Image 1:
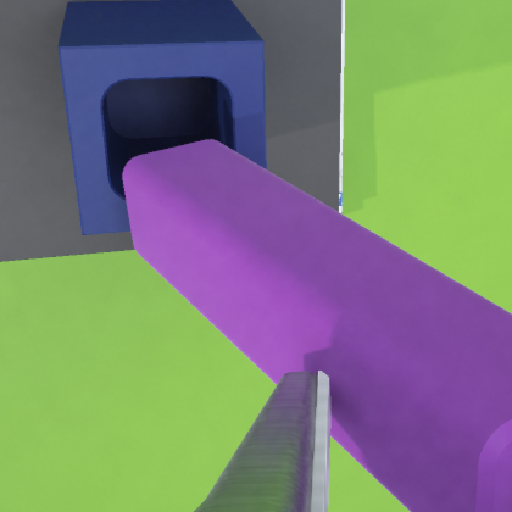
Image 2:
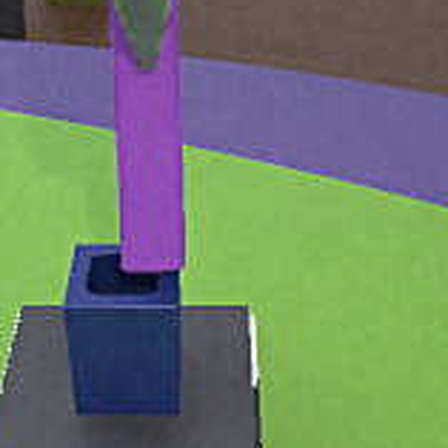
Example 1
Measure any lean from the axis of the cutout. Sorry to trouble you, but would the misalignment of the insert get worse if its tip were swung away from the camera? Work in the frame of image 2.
No

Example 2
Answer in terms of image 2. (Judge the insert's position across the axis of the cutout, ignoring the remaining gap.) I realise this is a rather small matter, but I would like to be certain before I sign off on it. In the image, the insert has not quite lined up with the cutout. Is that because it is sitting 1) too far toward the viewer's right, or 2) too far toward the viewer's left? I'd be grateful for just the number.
1

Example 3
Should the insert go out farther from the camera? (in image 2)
Yes

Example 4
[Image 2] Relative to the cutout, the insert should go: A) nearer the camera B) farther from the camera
B

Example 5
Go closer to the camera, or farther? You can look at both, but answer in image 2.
Farther.
